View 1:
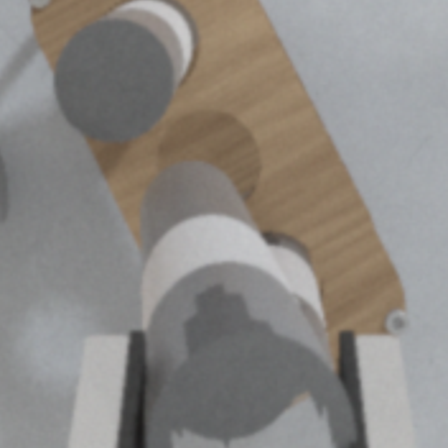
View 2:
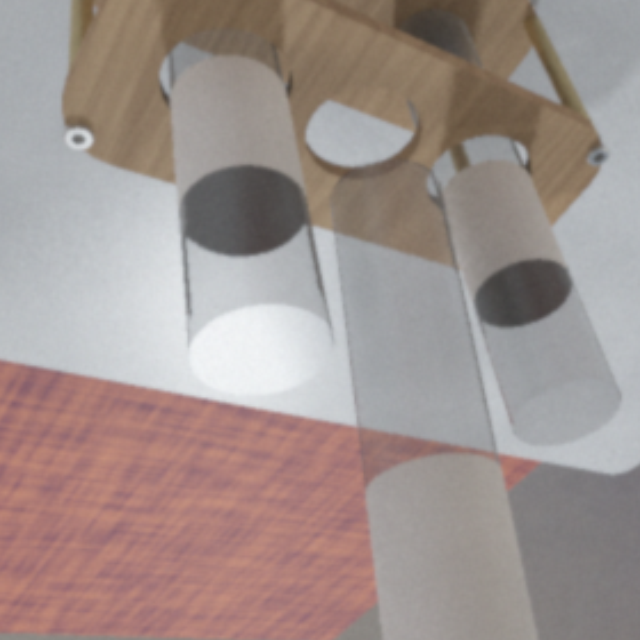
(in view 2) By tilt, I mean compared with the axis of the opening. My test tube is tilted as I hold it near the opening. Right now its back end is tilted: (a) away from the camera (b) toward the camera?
a
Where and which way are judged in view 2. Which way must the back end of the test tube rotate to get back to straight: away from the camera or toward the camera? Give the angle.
Toward the camera, 5°
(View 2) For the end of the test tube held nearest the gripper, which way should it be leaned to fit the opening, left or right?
right
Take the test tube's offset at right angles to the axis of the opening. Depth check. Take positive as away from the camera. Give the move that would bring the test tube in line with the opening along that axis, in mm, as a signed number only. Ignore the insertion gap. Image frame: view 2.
+6
